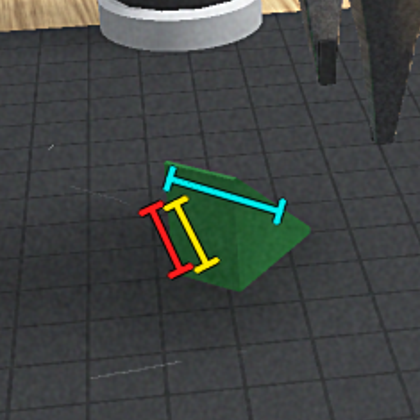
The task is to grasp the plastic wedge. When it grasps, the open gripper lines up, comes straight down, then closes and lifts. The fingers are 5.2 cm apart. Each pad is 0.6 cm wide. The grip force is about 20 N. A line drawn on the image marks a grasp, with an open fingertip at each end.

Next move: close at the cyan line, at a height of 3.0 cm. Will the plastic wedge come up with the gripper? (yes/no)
yes
